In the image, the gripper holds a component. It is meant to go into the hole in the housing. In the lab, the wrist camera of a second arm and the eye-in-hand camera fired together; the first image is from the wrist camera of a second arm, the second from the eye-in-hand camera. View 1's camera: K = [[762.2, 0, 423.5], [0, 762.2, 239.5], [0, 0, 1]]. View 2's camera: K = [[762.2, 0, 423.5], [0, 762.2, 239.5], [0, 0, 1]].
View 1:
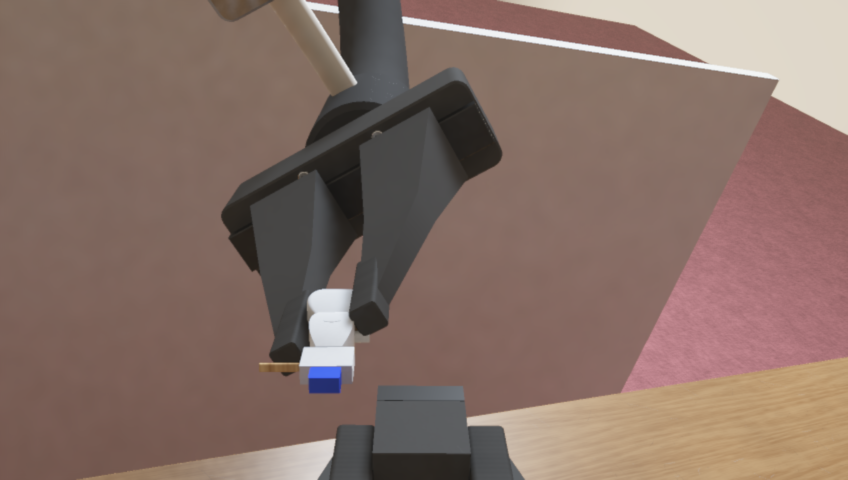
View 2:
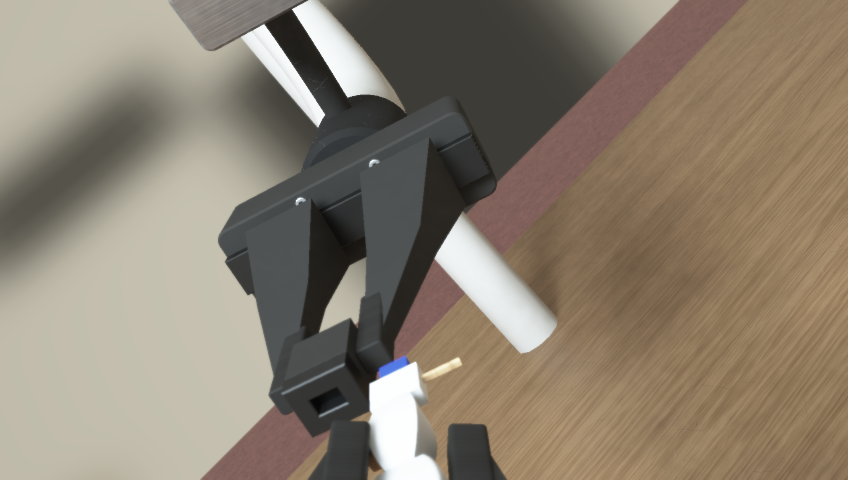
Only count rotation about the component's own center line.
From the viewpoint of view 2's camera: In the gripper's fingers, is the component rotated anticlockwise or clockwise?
Anticlockwise
